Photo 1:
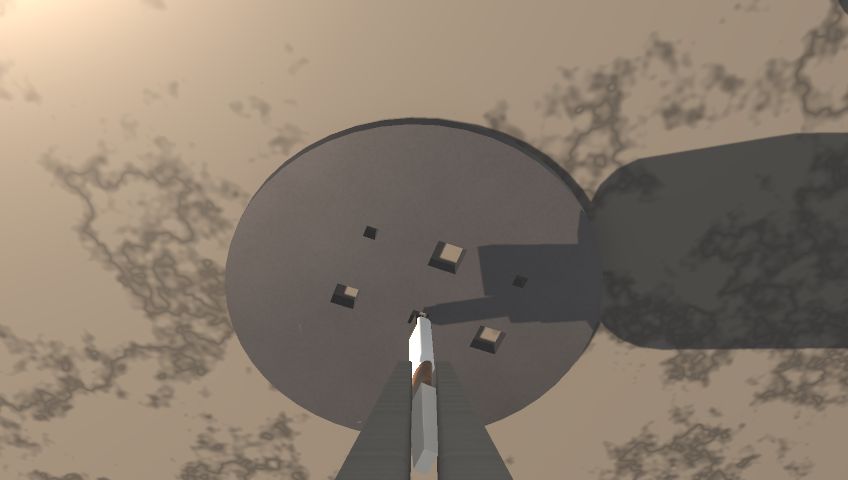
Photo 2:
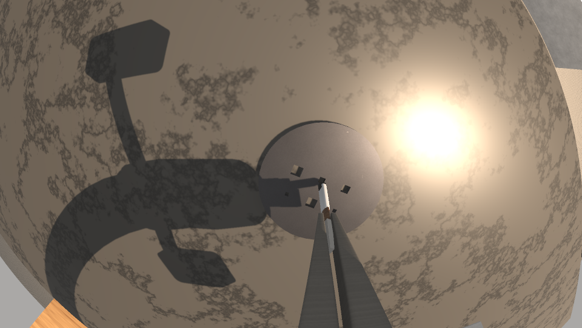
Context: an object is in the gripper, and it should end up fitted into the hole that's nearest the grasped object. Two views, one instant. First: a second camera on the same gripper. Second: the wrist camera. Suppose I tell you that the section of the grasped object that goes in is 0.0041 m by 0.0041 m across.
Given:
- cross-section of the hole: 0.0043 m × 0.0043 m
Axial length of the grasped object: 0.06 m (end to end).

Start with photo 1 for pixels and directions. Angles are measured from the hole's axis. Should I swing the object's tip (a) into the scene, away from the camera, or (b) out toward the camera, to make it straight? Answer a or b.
b

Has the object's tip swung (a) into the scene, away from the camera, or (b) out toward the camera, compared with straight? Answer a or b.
a

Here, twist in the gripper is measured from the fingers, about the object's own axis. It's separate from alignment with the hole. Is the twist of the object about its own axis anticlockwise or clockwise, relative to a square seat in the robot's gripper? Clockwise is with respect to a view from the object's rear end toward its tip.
Clockwise

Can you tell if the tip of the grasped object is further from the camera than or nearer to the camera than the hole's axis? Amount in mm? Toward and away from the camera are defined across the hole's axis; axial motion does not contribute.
Nearer, 1.1 mm

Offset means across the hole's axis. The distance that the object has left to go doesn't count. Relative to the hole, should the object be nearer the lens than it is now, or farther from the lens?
Farther
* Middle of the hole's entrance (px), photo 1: x=418, y=318
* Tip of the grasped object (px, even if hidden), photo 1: x=419, y=322
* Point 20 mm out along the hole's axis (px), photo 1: x=418, y=371
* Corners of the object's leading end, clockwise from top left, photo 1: x=416, y=314, x=427, y=319, x=422, y=329, x=411, y=325
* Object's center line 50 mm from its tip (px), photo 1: x=424, y=430
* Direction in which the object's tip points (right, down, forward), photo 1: [-0.02, -0.27, 0.96]
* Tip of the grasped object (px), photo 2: x=321, y=183
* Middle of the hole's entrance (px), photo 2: x=321, y=180
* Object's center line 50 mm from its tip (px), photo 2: x=328, y=237
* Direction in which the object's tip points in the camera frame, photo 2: [0.02, -0.54, 0.84]
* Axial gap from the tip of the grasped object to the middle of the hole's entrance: 2.9 mm
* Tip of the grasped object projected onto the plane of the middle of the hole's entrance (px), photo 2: x=321, y=181
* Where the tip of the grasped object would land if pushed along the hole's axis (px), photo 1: x=419, y=315
